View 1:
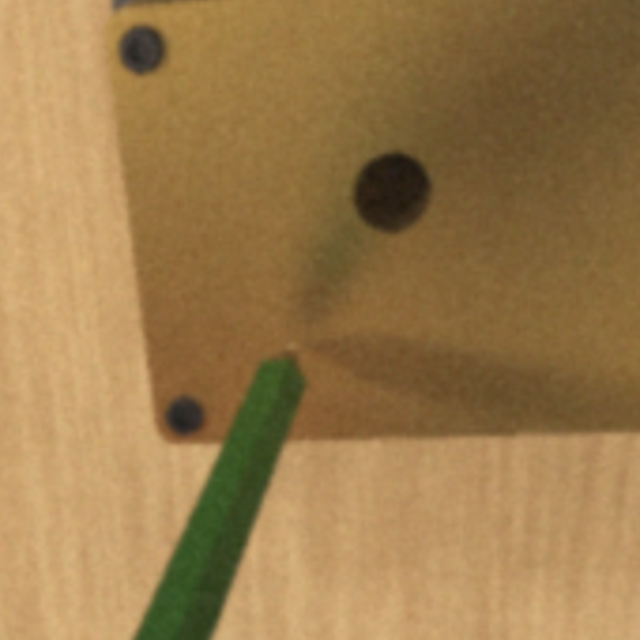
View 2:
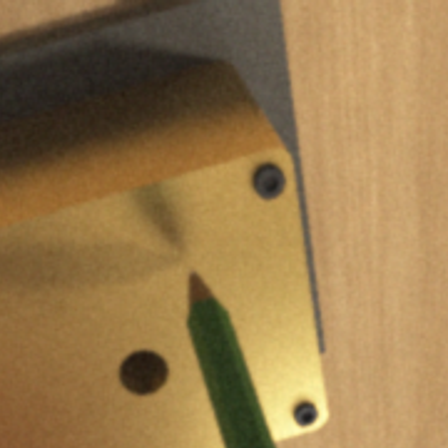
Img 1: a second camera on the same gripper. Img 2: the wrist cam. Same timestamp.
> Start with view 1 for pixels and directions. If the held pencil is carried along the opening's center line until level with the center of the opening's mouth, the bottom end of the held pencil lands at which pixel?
[295, 341]
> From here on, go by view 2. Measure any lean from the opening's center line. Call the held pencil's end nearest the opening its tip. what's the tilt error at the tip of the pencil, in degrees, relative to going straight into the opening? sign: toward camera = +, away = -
+3°
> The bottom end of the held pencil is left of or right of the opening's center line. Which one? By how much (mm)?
right, 17.5 mm
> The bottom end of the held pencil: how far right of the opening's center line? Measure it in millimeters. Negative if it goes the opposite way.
+17.5
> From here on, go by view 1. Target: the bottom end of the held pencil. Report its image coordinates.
[293, 346]
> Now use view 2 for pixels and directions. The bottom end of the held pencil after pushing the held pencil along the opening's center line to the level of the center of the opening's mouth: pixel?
[188, 262]
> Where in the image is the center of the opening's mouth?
[143, 373]
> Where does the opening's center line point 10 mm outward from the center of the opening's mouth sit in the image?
[151, 398]
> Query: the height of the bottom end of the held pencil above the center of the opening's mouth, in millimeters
2.2 mm
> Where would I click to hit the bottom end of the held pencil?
[190, 267]
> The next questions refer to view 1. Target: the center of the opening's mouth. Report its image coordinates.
[392, 193]
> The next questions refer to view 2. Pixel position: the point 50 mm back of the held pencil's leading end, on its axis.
[240, 418]
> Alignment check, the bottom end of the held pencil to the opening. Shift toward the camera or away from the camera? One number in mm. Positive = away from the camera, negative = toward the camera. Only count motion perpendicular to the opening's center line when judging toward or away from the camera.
+20.7
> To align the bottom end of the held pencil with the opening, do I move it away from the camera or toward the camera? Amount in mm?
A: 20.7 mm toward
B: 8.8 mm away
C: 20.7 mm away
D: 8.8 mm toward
C
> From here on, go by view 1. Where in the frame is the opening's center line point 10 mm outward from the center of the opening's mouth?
[384, 213]
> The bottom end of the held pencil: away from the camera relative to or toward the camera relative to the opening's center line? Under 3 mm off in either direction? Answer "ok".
away
